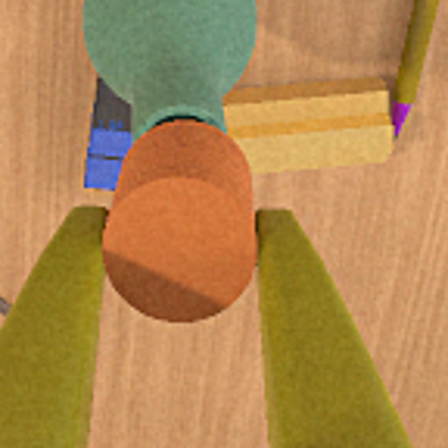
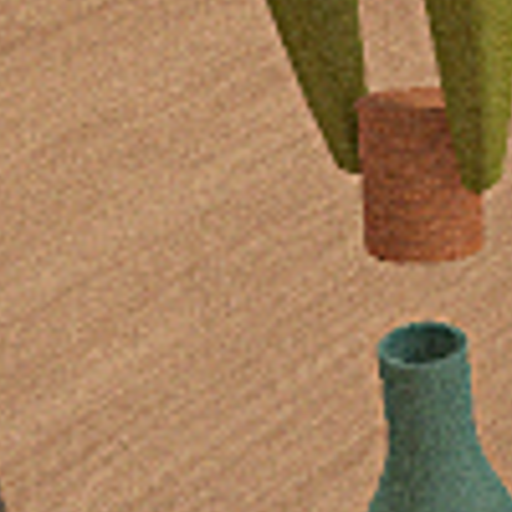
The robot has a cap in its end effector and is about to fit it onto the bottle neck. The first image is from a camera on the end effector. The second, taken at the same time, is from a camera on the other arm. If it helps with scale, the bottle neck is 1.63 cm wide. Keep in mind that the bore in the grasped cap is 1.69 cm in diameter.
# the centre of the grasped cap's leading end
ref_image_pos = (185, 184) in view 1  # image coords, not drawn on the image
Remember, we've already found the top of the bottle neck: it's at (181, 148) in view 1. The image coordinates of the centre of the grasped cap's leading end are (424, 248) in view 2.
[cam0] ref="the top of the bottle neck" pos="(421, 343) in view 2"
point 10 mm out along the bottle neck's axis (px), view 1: (183, 180)
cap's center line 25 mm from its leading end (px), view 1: (179, 249)
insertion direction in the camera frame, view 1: [-0.04, -0.43, 0.90]
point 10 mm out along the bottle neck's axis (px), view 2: (416, 293)
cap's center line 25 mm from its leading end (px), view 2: (418, 100)
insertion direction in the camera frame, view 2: [0.10, 0.80, 0.60]
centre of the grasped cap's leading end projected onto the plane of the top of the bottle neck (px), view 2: (433, 333)
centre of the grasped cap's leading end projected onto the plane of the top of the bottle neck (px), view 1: (180, 129)

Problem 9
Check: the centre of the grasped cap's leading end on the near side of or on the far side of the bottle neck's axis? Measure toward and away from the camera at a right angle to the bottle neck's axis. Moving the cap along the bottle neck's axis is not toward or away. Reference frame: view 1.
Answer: near side

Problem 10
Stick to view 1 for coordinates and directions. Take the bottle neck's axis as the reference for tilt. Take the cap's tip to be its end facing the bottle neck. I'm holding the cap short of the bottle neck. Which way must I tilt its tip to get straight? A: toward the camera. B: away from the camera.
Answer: A

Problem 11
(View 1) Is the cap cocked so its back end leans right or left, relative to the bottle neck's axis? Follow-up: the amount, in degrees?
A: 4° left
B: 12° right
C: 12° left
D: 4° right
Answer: A

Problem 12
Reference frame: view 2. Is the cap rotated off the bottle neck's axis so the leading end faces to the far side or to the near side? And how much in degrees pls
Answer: near side, 13°

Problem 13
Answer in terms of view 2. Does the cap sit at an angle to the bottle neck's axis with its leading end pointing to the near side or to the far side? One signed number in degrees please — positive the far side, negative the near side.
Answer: -13
